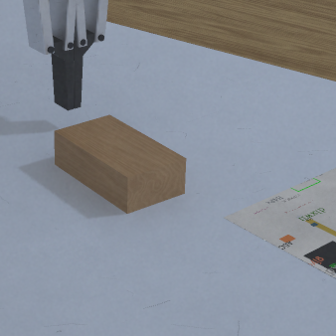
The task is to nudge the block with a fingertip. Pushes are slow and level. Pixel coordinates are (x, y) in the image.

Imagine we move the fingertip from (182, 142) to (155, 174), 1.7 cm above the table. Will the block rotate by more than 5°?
Yes.
